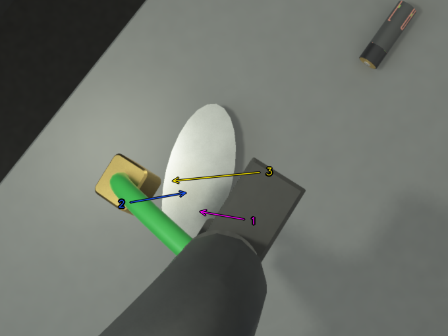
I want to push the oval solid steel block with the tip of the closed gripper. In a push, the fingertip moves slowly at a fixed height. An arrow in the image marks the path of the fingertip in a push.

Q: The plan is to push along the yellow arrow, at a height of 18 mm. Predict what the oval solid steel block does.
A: It slides along with almost no turn.
